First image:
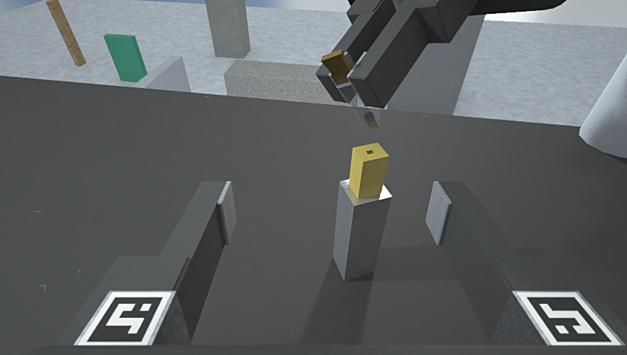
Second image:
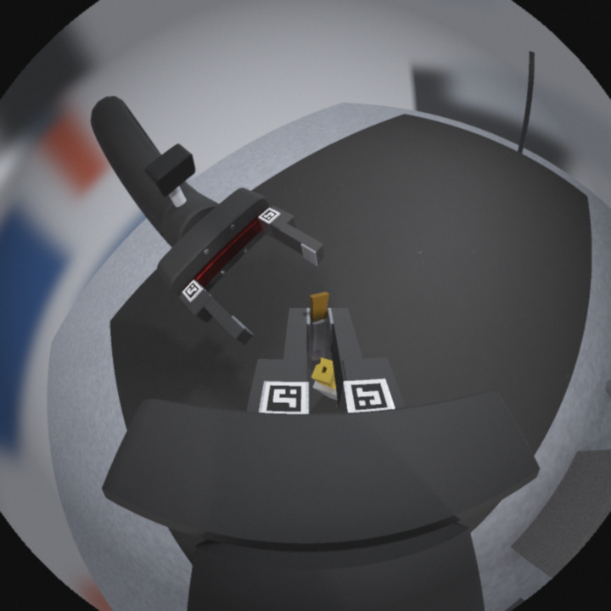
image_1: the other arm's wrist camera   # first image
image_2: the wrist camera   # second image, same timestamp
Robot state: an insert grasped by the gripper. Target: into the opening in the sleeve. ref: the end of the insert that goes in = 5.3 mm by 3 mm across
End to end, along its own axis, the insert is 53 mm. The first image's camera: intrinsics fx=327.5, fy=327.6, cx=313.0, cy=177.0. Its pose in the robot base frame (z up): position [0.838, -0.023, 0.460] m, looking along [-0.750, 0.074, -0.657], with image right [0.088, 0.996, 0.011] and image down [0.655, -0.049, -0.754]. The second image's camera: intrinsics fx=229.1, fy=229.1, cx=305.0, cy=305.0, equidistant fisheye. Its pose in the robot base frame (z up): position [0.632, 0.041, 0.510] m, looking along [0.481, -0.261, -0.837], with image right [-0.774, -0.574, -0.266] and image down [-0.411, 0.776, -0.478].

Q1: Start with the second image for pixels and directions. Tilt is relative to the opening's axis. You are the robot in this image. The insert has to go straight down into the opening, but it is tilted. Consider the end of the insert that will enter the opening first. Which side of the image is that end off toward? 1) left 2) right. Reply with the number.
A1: 1
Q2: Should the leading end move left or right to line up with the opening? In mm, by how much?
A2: right, 1.5 mm
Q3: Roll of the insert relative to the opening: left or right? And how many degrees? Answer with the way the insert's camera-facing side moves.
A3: Hard to tell from this view: probably between 59 deg left and 24 deg left. A closer look or another angle would help.
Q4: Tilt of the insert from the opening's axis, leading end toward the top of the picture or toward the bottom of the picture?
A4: down
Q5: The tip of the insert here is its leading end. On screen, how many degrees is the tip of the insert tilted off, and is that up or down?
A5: 30°, down
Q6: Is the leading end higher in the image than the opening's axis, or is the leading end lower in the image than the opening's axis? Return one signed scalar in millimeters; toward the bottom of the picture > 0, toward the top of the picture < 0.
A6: -0.5
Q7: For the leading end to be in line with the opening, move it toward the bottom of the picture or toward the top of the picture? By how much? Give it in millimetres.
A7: down, 0.5 mm
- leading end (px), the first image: (376, 127)
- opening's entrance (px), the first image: (370, 151)
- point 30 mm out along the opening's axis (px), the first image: (377, 107)
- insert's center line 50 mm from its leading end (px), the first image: (334, 59)
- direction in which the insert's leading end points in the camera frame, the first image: [0.52, 0.52, 0.67]
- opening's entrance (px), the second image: (324, 369)
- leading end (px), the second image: (316, 363)
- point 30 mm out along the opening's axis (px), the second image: (315, 359)
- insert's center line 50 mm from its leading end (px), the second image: (319, 298)
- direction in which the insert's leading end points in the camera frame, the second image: [0.00, 0.87, 0.50]
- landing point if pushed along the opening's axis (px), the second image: (322, 369)
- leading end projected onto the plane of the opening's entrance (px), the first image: (371, 153)
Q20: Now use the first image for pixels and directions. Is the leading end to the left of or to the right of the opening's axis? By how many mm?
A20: right, 0.9 mm
